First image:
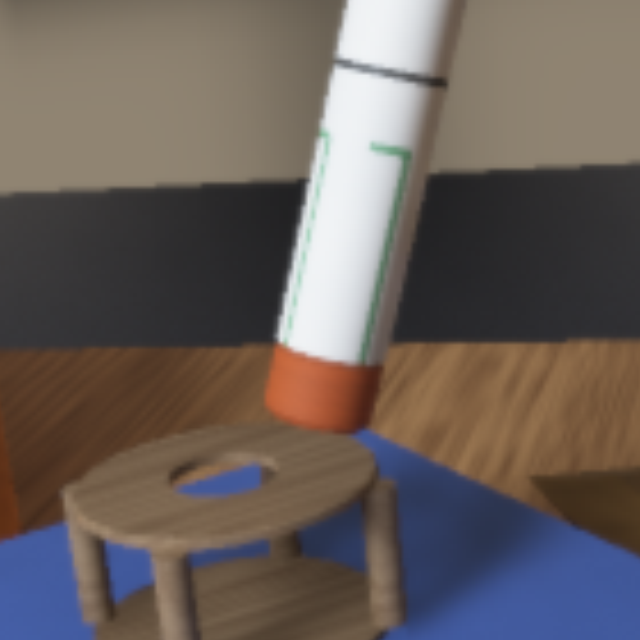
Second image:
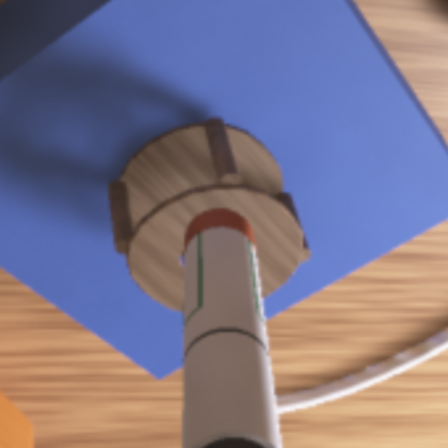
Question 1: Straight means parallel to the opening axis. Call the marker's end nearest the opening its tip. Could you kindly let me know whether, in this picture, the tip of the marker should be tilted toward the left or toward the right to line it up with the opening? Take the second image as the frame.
The tip should be tilted toward the left.
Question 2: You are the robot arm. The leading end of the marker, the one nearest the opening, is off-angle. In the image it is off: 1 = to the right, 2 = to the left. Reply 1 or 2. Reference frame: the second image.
1
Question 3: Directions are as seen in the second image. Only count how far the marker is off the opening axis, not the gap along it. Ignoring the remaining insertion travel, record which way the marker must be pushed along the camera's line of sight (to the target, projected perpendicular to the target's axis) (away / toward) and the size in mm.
Away, 13.6 mm
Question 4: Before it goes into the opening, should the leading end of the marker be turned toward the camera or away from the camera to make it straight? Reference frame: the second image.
toward
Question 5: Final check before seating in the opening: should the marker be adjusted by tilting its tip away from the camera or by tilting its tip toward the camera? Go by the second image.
It should be adjusted by tilting its tip 18° toward the camera.
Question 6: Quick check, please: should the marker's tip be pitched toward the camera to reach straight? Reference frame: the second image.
Yes
